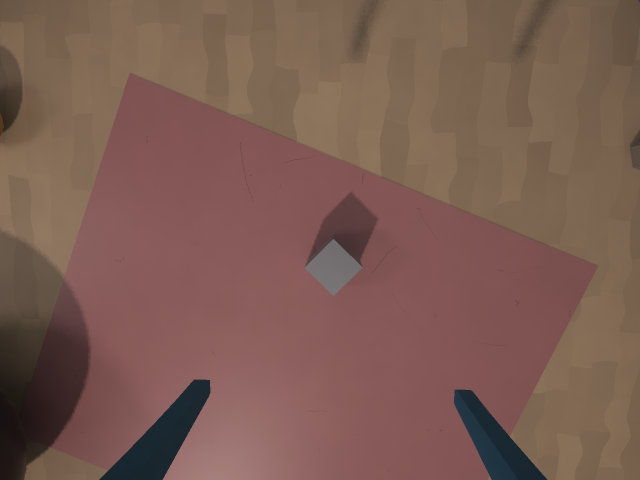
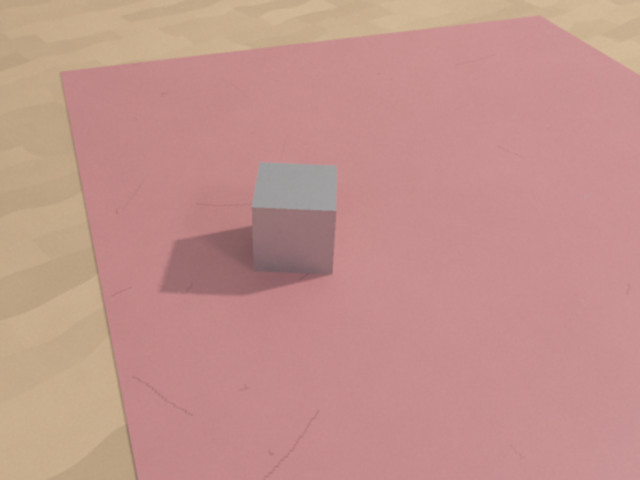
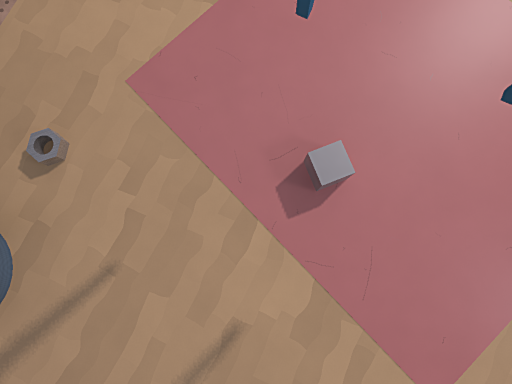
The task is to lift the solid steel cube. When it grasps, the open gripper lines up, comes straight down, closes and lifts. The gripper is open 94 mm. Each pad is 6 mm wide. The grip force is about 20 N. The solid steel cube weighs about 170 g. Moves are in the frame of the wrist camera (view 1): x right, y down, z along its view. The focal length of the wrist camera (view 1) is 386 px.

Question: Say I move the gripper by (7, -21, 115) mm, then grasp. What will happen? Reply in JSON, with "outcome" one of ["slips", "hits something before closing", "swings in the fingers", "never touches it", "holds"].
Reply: {"outcome": "slips"}

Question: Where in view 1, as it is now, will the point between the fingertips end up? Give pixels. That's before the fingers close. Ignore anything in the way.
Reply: (335, 293)
